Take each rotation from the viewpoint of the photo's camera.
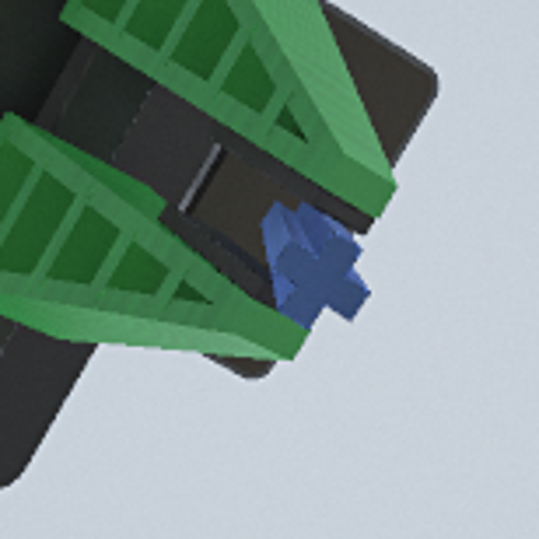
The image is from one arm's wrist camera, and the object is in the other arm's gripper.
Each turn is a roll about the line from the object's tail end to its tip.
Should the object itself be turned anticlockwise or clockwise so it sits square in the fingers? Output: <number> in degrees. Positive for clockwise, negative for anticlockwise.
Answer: -3
